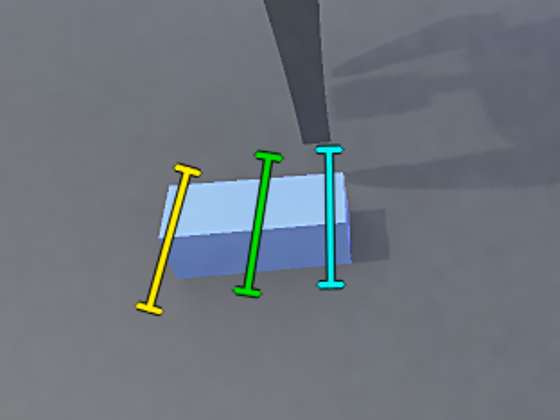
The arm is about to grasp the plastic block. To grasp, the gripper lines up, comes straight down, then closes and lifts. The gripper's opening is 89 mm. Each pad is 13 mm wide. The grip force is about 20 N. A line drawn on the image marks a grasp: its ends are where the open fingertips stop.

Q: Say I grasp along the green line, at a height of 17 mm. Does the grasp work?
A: Yes
